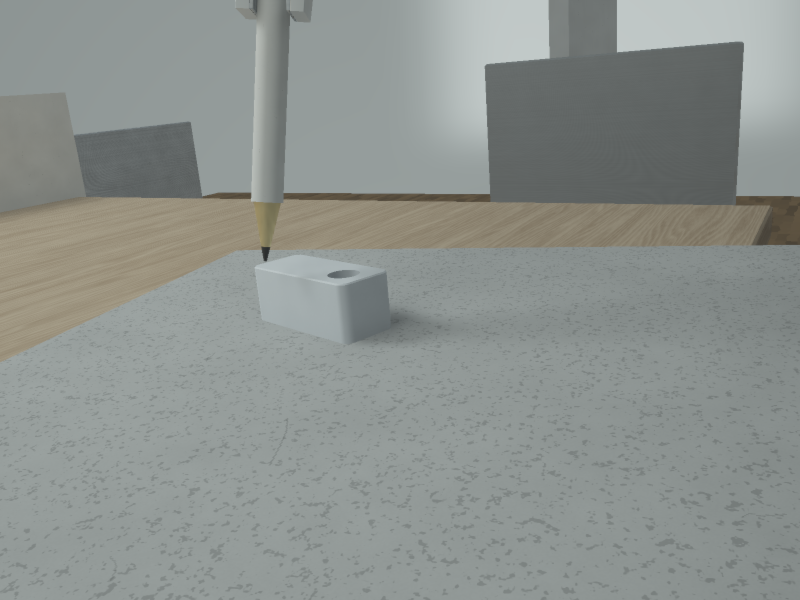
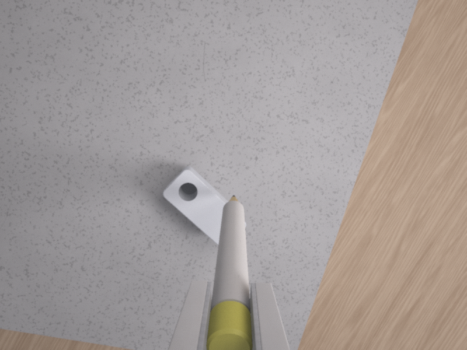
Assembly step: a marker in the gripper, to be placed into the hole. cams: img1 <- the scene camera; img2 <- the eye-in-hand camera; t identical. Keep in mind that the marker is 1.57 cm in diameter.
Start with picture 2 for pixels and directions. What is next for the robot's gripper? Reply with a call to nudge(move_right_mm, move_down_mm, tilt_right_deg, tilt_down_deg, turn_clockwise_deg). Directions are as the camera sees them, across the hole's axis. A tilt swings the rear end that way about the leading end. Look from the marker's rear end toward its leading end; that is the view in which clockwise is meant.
nudge(-38.6, -2.5, 8, -9, 0)
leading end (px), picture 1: (265, 261)
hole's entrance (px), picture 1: (343, 274)
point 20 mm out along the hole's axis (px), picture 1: (339, 234)
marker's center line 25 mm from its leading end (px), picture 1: (267, 210)
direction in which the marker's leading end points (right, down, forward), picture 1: [-0.06, 0.99, 0.14]
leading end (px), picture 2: (233, 195)
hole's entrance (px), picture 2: (188, 192)
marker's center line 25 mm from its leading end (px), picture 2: (233, 208)
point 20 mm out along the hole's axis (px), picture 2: (186, 197)
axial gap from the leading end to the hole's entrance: 9 mm
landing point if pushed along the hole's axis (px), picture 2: (232, 193)
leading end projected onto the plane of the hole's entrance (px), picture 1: (267, 278)

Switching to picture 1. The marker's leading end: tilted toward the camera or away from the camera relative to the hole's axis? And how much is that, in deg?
8° toward

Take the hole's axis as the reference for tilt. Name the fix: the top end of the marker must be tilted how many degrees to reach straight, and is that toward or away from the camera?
8 degrees toward the camera
